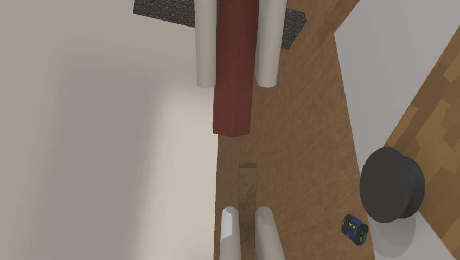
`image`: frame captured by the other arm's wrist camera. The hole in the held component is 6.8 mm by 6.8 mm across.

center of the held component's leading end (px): (230, 131)
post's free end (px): (247, 165)
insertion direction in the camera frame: [0.00, 0.96, 0.27]
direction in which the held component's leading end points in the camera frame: [-0.06, 0.96, 0.29]
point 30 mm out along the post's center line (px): (248, 84)
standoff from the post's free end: 13.0 mm
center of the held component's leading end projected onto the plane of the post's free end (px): (230, 164)
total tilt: 3 deg
